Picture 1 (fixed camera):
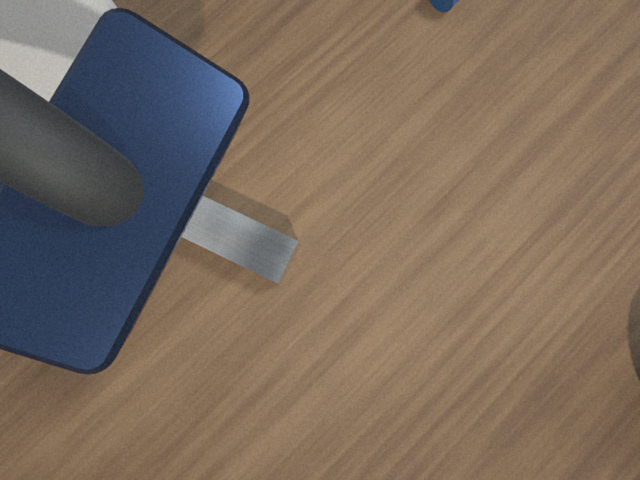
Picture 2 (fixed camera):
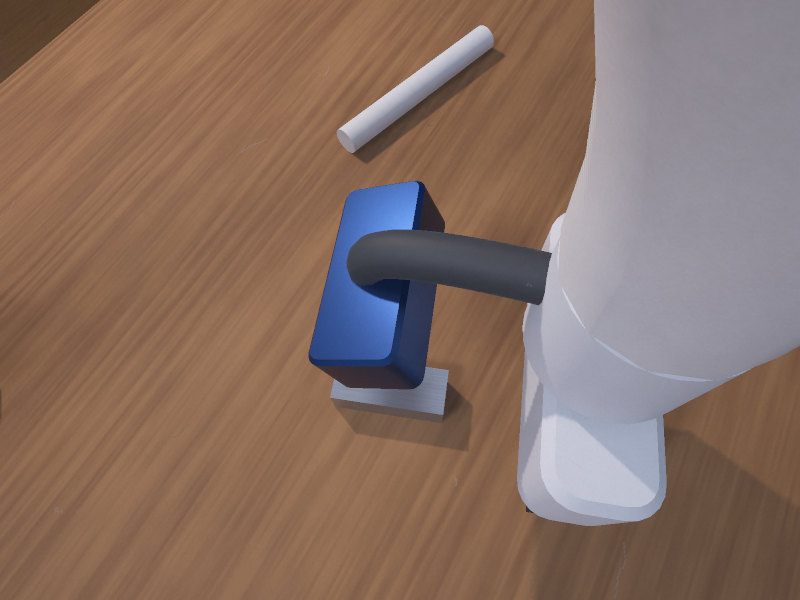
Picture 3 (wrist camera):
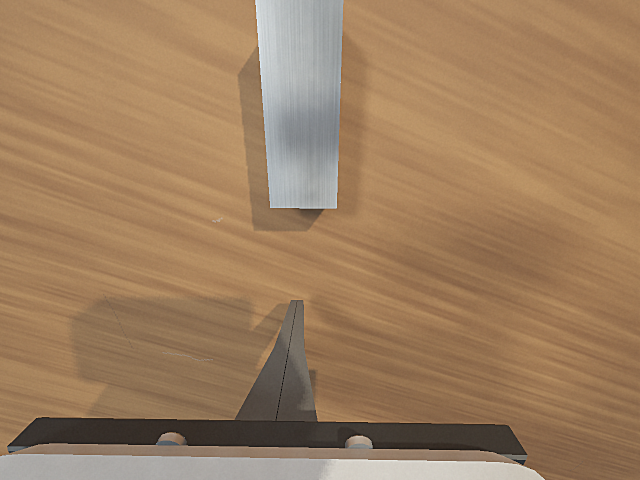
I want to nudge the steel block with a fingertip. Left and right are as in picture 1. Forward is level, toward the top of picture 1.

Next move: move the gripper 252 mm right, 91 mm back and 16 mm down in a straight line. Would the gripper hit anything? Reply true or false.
true
